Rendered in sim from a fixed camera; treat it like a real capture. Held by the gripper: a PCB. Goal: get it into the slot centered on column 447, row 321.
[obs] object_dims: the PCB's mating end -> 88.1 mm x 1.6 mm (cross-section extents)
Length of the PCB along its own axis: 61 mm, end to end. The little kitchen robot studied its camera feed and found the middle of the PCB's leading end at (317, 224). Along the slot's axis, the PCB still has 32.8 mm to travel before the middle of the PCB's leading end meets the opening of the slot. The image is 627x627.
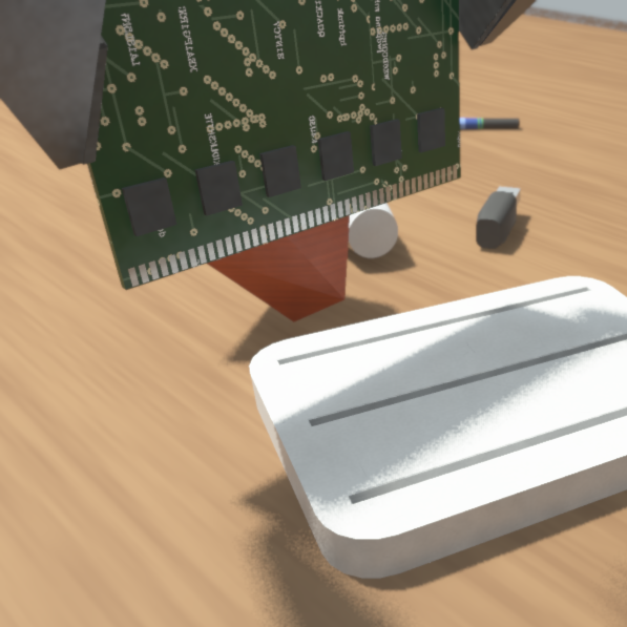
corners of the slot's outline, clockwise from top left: (281, 358), (584, 286), (589, 290), (284, 363)
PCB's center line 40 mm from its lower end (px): (294, 31)
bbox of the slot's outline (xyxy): [281, 286, 589, 363]
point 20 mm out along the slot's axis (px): (445, 251)
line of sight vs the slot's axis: 60.3 degrees
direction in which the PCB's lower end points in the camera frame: [-0.02, 0.83, 0.56]
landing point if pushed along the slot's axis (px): (333, 349)
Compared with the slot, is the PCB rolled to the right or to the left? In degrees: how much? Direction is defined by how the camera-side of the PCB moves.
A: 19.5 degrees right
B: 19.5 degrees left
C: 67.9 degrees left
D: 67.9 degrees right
A
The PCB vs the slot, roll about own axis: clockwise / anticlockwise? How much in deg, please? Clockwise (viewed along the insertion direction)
anticlockwise, 19.5 degrees
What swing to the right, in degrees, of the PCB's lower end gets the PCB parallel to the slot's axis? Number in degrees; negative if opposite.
0.0
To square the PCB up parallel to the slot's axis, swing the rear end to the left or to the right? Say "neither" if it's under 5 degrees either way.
neither
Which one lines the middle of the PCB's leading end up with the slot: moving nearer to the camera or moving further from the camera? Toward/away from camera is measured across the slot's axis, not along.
further
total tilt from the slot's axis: 0.0 degrees
